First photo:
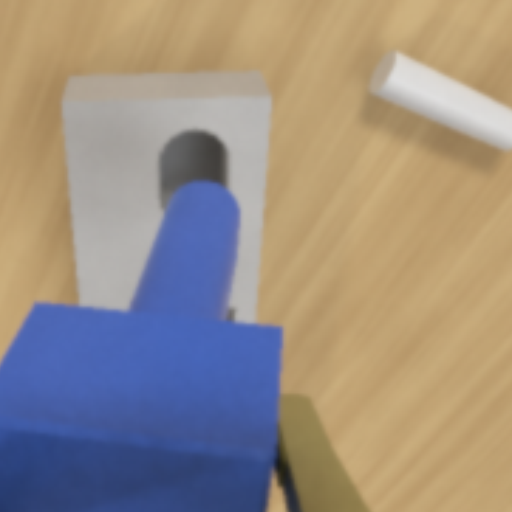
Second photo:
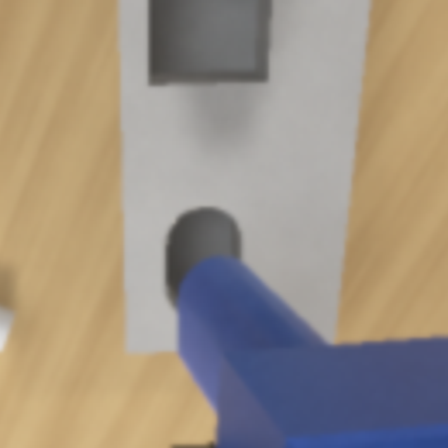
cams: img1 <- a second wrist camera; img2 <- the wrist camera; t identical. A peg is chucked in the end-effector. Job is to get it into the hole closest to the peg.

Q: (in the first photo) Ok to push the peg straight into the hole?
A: No. Swing the peg's rear end 10.6° right, pivoting on its tip. Shift the peg 1 mm farther from the camera. Then guide it straight in.
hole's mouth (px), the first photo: [193, 181]
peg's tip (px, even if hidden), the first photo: [203, 232]
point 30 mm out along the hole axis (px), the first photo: [200, 230]
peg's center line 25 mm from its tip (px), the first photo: [188, 285]
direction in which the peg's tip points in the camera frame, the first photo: [0.18, -0.57, 0.80]
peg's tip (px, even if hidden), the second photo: [214, 315]
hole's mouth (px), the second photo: [203, 265]
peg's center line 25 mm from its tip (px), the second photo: [250, 359]
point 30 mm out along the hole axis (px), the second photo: [214, 306]
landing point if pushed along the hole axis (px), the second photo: [202, 269]
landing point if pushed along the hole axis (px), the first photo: [195, 178]
